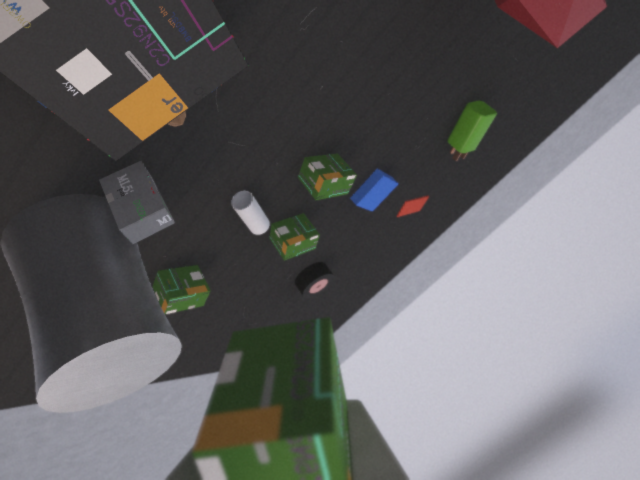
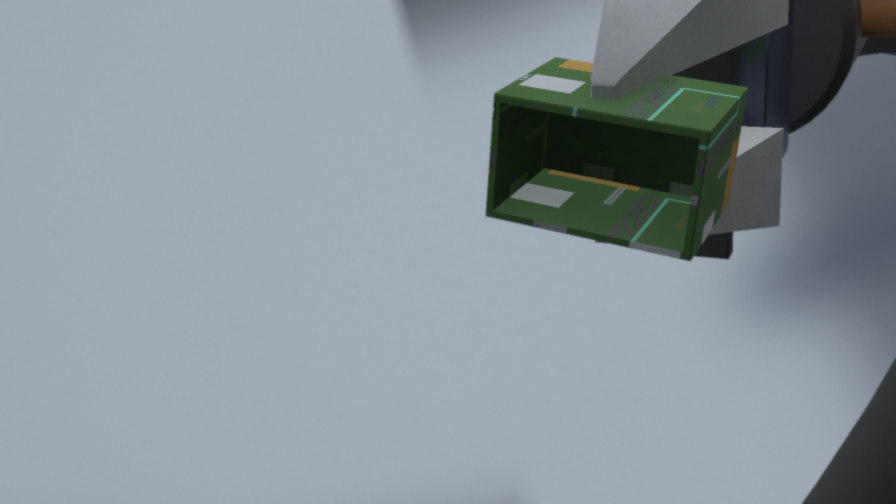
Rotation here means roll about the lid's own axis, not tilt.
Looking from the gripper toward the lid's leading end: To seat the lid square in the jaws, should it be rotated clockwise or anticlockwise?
clockwise
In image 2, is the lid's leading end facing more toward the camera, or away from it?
toward
